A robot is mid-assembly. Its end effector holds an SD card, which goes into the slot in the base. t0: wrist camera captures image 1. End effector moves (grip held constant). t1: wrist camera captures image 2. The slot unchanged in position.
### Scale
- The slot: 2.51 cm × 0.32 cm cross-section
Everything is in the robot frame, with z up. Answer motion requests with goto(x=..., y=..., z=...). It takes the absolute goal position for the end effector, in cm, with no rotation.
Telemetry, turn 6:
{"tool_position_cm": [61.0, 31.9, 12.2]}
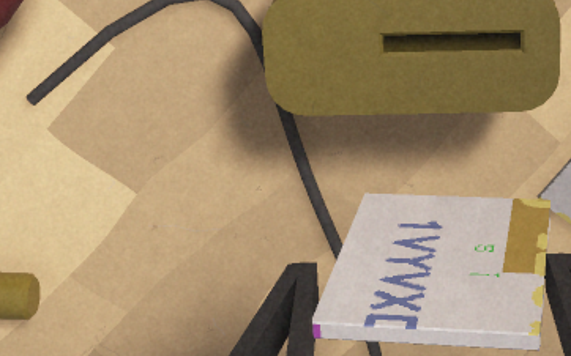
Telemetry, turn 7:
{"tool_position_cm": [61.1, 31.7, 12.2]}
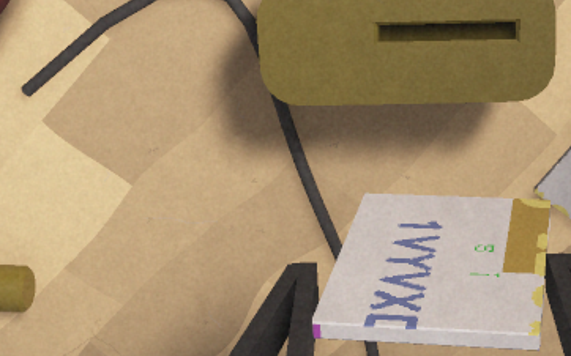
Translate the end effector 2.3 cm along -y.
goto(x=61.1, y=29.4, z=12.2)
